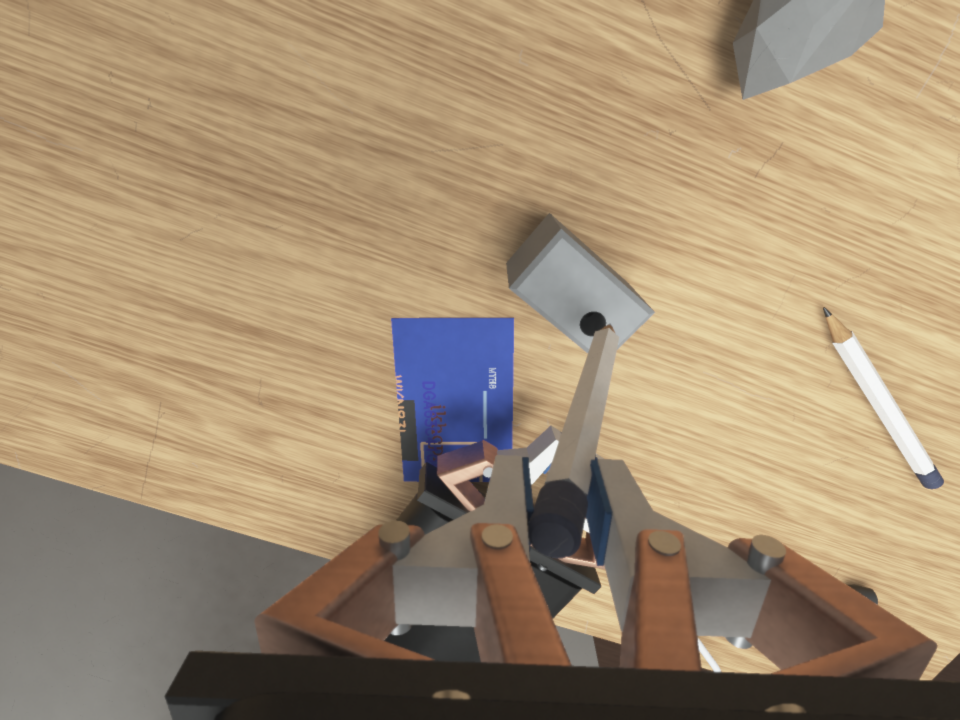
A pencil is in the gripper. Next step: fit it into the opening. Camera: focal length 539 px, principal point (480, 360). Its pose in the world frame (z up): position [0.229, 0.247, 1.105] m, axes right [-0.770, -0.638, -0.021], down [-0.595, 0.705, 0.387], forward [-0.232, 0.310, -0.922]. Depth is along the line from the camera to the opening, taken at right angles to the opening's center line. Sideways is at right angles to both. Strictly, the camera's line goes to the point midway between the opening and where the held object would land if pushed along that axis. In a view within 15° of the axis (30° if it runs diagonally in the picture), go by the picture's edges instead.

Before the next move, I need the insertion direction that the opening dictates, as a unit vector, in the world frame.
[0.00, 0.00, -1.00]
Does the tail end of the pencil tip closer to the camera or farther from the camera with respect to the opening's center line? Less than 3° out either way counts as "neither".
closer
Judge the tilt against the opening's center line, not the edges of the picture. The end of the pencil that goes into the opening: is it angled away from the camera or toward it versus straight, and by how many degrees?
Away from the camera, 9°
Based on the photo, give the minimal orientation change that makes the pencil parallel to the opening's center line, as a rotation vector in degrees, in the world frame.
[10, -13, 0]
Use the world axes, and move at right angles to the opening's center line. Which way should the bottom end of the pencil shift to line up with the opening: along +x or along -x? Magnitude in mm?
3.0 mm +x
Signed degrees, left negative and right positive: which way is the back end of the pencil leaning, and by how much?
-13°
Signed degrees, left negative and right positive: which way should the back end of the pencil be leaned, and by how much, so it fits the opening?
+13°
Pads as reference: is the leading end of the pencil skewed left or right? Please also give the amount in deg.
16° right
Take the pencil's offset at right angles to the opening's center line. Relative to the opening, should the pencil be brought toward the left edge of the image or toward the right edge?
It should be brought toward the left edge.
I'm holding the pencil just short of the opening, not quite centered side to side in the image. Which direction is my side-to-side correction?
Leftward.
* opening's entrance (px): (592, 324)
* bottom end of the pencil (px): (609, 324)
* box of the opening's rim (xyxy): [579, 311, 606, 336]
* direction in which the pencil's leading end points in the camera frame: [0.29, -0.36, 0.89]
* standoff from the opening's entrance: 4.5 mm
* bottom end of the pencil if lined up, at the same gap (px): (595, 328)
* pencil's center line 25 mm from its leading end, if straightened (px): (626, 351)
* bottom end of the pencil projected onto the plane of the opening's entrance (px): (607, 320)
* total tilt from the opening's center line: 16°
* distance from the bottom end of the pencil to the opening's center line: 5.2 mm
